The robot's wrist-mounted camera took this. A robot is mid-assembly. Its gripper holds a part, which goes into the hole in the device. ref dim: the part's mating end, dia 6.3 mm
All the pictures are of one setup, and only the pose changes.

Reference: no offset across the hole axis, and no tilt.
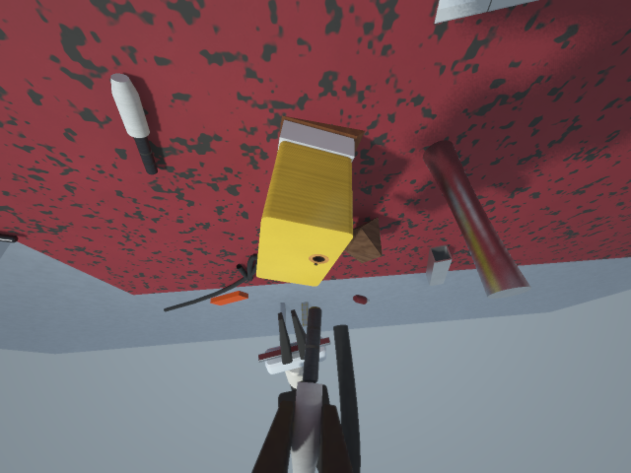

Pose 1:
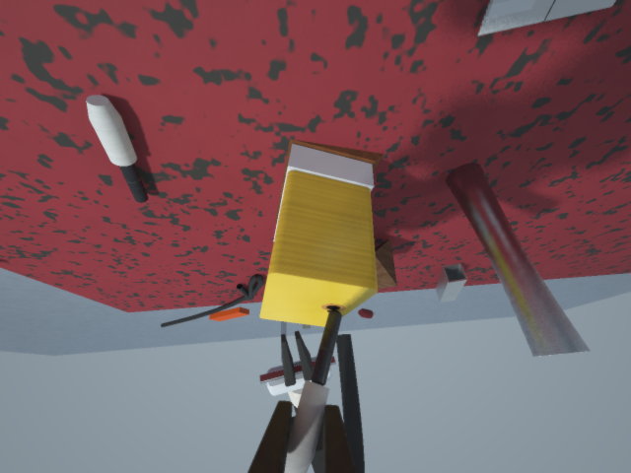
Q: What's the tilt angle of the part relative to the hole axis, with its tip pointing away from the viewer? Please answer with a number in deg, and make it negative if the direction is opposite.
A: 1

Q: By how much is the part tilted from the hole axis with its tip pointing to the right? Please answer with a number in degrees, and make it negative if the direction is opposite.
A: 13

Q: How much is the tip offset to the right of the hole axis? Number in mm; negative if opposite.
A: 1.3

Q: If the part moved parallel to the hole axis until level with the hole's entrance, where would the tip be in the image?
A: (336, 310)

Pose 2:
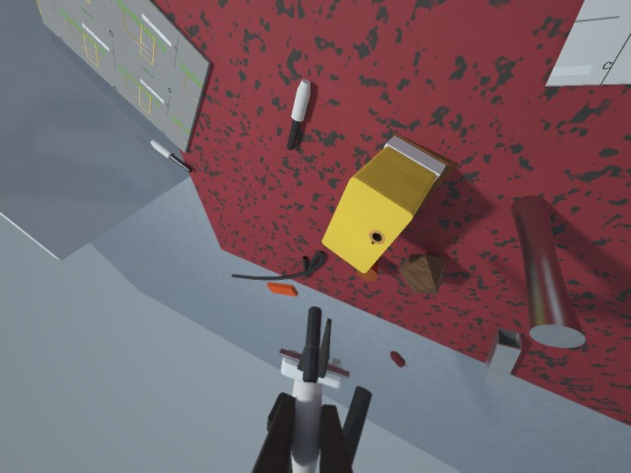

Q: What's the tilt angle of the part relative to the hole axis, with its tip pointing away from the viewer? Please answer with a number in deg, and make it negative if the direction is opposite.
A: -6

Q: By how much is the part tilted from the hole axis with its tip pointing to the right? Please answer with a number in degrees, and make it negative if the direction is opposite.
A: -32

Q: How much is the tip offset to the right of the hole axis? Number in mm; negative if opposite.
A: -4.3

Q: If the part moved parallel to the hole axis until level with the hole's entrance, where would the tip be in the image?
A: (371, 232)

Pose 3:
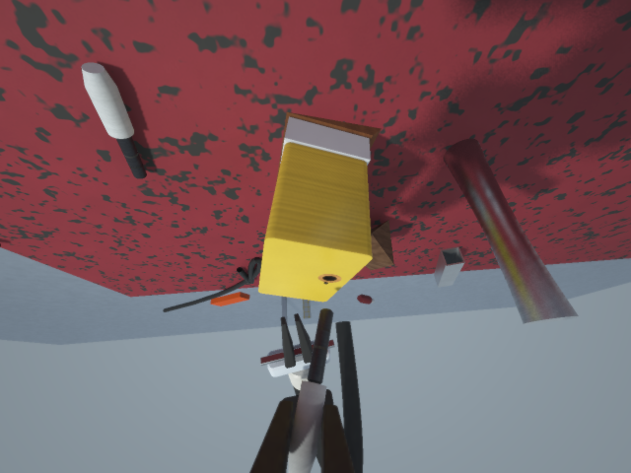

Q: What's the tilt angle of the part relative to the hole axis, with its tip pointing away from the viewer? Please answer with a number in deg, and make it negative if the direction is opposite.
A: 4

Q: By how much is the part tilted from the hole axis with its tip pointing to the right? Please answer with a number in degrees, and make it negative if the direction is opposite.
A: 7

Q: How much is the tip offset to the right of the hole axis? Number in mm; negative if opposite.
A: -0.5

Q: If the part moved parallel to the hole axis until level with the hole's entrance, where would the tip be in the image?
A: (328, 285)

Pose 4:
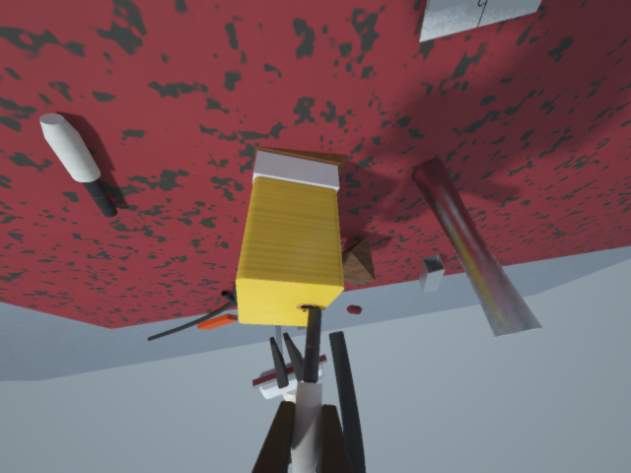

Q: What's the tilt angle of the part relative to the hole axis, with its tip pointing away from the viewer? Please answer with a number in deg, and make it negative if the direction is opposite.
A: 0

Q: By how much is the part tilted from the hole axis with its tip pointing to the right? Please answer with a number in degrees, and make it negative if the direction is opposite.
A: 5

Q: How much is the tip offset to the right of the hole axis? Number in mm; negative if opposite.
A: 3.7

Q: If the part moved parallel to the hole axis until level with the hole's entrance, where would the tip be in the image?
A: (315, 307)

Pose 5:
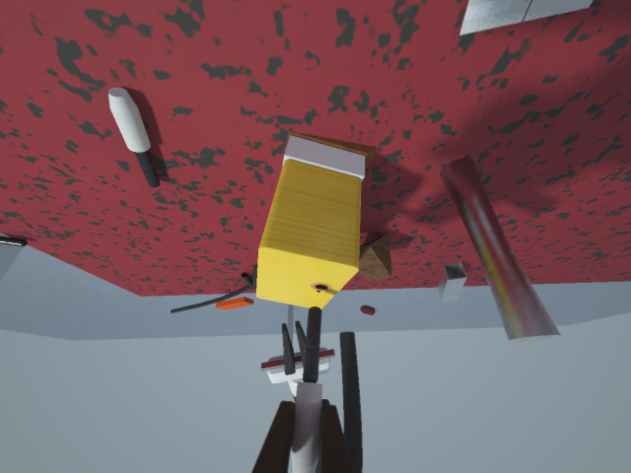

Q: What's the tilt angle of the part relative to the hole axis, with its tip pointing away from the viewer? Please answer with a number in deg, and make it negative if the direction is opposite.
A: 0

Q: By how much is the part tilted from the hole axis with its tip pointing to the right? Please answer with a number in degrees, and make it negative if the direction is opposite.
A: -3

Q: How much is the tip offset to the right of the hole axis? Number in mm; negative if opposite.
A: -1.7

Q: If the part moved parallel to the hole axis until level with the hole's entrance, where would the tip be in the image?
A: (317, 287)

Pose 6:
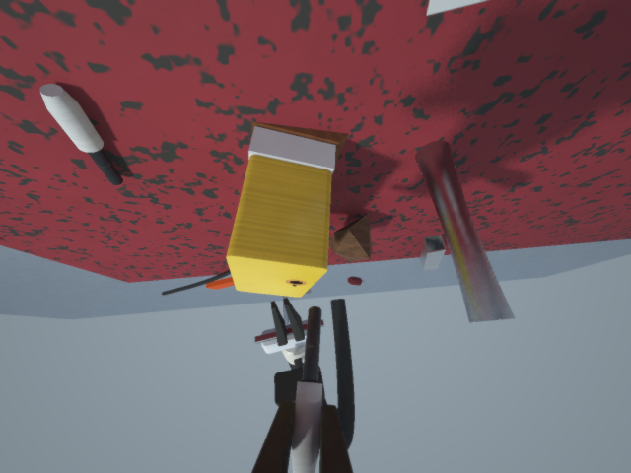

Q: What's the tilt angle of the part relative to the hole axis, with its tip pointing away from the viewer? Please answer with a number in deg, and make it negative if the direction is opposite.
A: 8

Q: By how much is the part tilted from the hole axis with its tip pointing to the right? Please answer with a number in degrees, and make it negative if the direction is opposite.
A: 1

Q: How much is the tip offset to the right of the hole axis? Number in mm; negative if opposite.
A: 10.2

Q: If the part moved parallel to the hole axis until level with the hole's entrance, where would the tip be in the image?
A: (316, 282)
